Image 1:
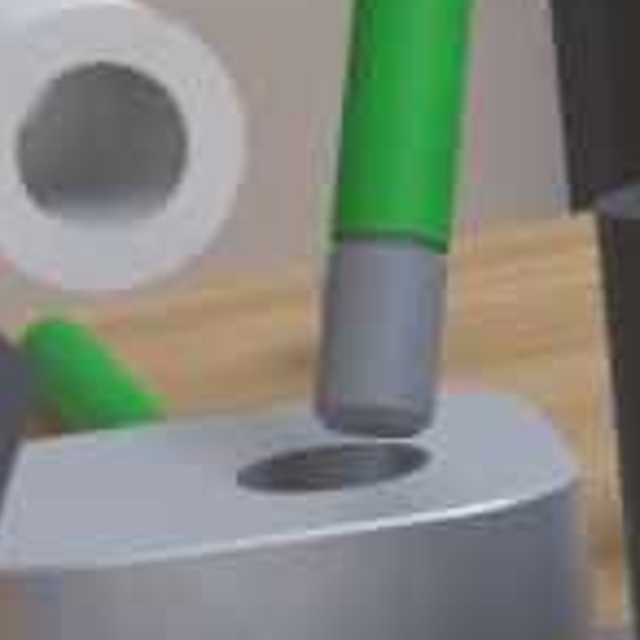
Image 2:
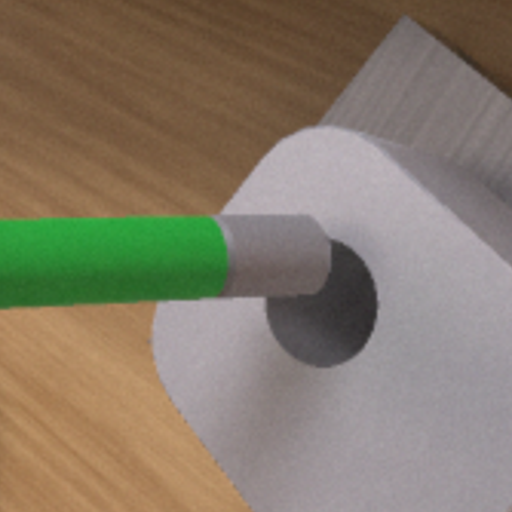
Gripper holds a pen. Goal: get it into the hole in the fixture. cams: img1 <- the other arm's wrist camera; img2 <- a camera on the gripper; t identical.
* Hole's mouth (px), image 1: [333, 467]
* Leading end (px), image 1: [371, 430]
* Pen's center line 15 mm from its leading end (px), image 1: [392, 219]
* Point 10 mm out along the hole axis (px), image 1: [318, 328]
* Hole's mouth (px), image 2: [319, 301]
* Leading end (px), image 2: [313, 253]
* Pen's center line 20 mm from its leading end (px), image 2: [146, 259]
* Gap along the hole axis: 3 mm
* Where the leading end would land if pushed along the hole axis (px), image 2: [328, 256]
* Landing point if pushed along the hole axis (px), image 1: [376, 476]
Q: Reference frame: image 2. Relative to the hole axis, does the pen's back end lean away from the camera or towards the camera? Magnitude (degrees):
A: 24° away
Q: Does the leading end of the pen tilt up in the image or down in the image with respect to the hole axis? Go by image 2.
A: Up
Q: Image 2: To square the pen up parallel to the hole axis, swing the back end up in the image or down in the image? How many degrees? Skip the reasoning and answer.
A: 8° up
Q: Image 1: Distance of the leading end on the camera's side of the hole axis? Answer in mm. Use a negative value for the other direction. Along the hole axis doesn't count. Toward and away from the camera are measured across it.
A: 4
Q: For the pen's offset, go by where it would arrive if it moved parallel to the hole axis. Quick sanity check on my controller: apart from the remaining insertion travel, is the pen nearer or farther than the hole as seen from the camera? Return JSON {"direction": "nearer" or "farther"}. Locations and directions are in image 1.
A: {"direction": "nearer"}
